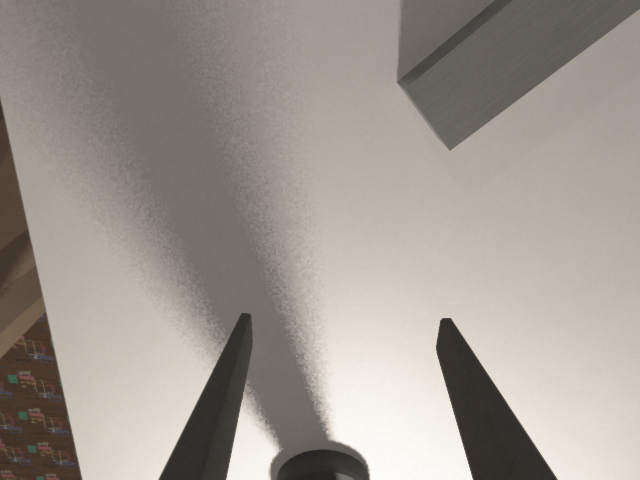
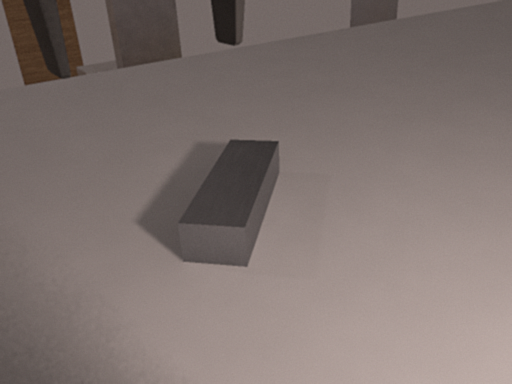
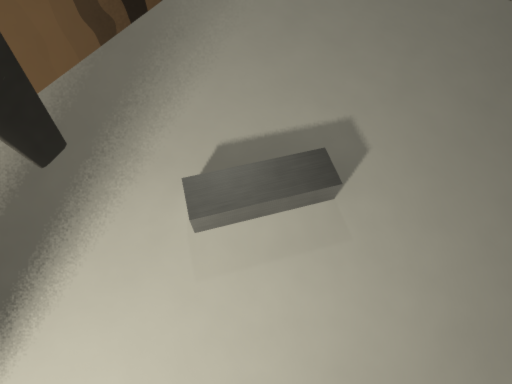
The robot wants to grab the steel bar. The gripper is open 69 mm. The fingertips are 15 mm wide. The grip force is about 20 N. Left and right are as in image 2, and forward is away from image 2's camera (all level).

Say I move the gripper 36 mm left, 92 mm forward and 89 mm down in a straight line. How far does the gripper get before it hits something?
All the way
